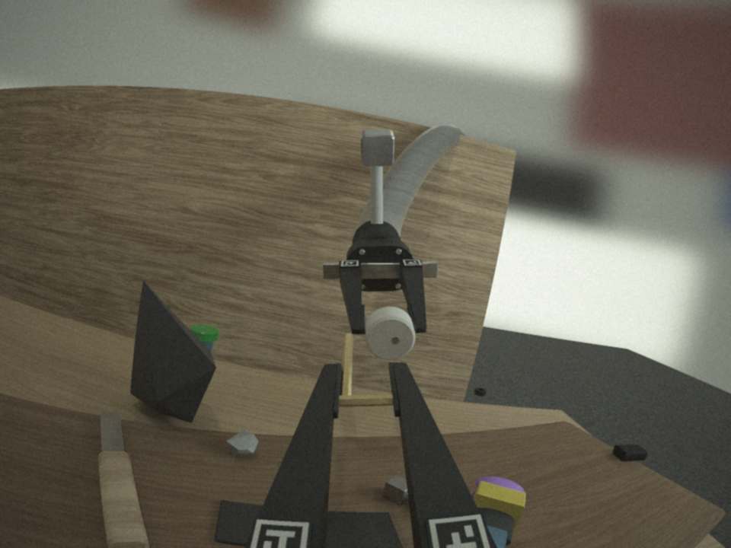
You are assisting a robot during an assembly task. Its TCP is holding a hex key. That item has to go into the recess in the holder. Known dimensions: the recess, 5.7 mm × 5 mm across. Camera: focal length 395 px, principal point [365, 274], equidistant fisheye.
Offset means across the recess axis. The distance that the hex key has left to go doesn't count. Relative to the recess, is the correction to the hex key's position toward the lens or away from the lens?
Away from the lens

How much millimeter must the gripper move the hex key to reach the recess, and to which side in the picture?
27.8 mm to the right

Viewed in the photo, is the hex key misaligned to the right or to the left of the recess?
Left
